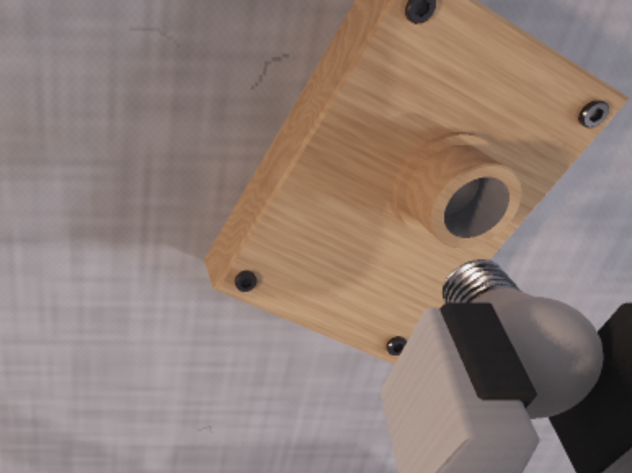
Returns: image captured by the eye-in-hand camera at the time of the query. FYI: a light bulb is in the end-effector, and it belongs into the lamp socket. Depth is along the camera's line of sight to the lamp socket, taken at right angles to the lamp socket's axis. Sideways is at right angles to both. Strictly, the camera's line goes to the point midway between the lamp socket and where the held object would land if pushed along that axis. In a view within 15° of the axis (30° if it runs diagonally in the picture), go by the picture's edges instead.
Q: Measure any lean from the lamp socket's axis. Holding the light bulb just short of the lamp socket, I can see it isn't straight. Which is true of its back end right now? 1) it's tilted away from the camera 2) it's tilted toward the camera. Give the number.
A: 2
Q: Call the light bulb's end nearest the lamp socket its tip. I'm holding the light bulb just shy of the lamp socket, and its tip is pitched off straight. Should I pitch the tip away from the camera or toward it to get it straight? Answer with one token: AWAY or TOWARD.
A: TOWARD
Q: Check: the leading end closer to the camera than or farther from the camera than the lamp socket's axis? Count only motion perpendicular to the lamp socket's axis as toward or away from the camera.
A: farther
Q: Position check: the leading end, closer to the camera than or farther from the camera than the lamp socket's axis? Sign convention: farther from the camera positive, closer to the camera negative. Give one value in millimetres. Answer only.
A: 7.6
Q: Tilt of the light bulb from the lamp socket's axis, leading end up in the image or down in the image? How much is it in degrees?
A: up, 5 degrees
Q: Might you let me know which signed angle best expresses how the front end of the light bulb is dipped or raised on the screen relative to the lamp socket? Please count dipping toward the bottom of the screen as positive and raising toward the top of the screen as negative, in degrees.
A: -5°
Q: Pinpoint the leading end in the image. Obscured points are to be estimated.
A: [471, 284]
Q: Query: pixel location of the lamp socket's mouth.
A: [476, 208]
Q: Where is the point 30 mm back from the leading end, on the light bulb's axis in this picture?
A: [538, 374]
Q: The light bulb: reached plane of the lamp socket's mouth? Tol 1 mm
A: no
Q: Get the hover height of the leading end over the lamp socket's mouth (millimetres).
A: 7.3 mm
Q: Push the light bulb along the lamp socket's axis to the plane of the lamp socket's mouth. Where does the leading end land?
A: [455, 268]
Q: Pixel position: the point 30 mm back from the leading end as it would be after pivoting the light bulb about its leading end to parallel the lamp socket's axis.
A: [557, 367]
